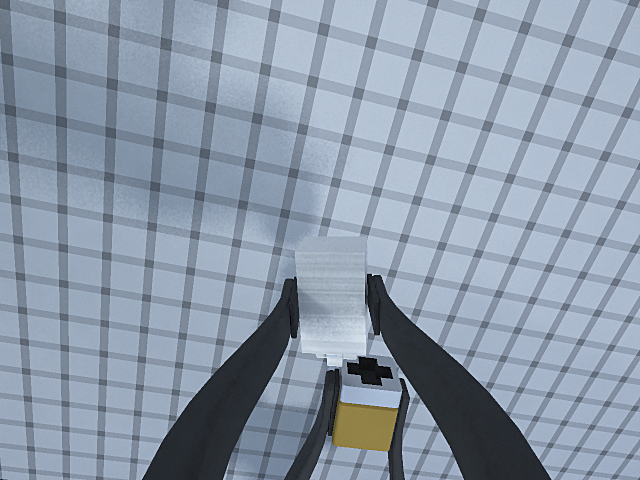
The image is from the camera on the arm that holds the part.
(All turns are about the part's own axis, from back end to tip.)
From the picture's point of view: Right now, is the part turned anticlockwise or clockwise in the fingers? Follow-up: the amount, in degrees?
Clockwise, 8°
